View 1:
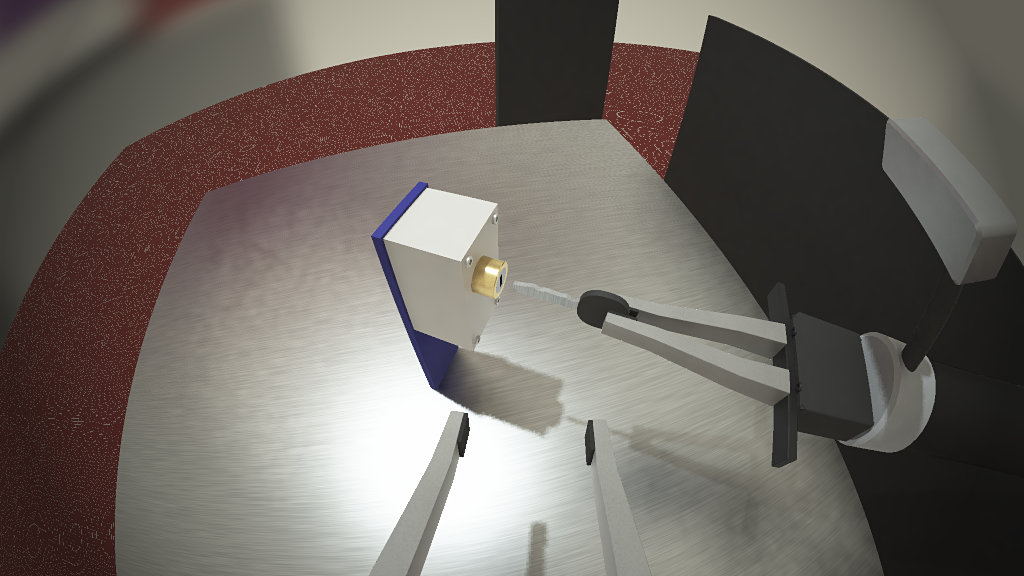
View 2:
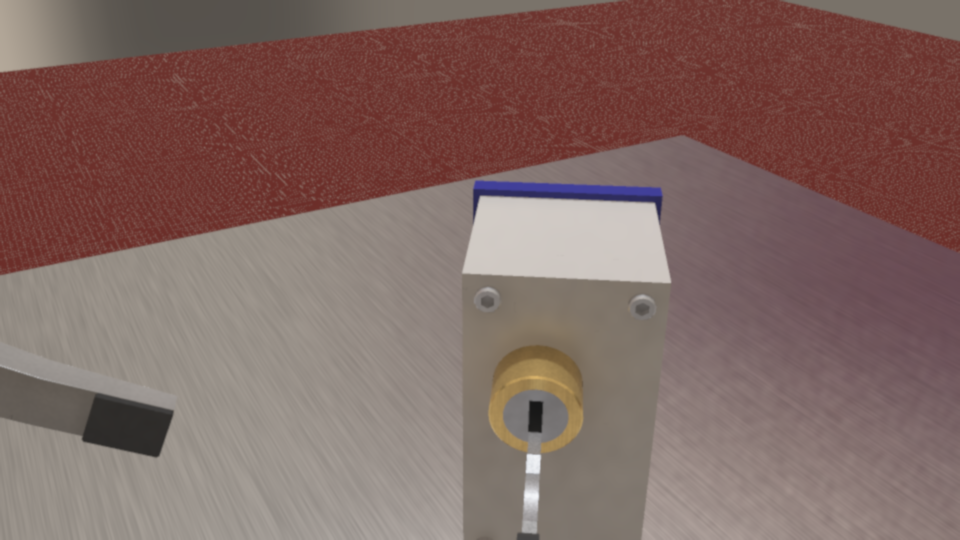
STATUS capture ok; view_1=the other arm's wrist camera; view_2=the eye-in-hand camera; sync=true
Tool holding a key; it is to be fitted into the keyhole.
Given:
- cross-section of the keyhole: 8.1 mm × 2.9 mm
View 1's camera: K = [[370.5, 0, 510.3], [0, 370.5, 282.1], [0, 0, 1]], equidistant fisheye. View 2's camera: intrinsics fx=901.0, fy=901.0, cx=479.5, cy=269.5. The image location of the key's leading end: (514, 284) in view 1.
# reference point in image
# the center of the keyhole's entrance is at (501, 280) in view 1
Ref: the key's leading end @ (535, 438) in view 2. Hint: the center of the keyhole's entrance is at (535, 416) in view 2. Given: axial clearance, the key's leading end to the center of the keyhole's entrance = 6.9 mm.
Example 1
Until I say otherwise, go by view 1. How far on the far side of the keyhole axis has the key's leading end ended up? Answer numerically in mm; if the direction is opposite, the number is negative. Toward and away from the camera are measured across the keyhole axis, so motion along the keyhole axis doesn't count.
0.2
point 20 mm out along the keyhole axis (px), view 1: (538, 291)
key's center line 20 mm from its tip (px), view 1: (551, 295)
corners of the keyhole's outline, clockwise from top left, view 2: (529, 400), (543, 401), (541, 432), (527, 431)
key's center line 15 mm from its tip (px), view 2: (532, 488)
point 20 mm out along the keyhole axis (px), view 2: (531, 480)
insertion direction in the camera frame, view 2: [0.09, -0.46, 0.88]
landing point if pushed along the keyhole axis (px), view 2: (536, 417)
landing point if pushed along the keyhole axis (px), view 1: (501, 280)
